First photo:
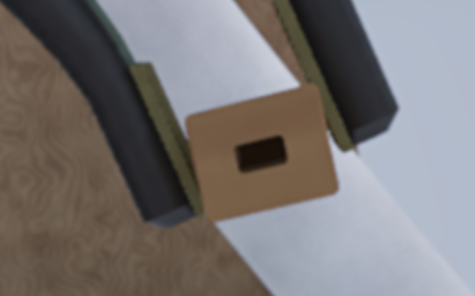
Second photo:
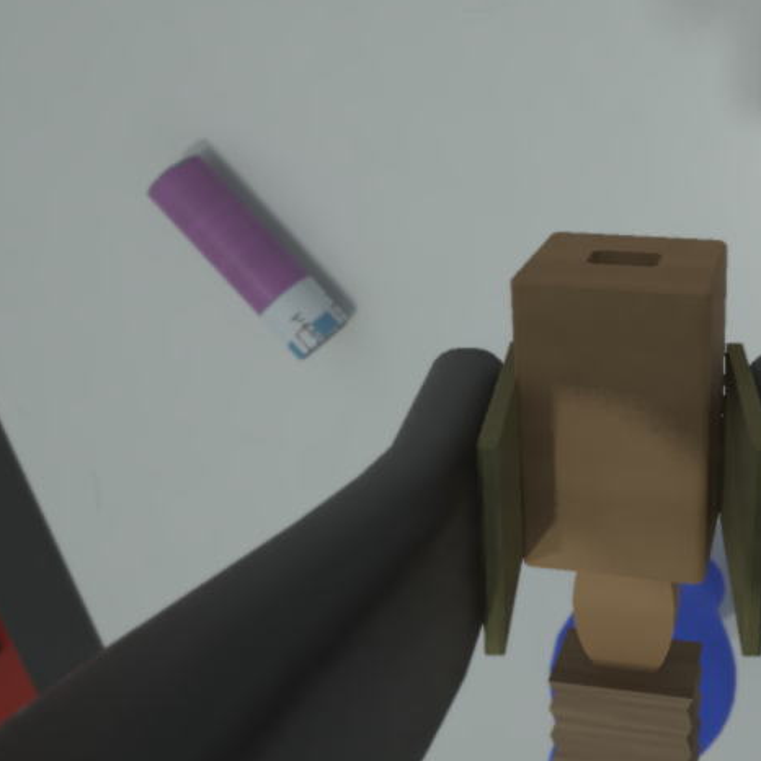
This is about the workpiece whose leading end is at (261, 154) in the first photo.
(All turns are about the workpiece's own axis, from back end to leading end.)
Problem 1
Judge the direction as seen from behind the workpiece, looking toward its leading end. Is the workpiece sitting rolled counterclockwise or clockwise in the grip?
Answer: counterclockwise

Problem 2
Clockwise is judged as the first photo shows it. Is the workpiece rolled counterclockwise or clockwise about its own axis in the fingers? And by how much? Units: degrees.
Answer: 10.9 degrees clockwise

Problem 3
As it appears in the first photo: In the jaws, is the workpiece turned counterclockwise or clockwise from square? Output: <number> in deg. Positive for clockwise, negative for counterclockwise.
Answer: 10.9
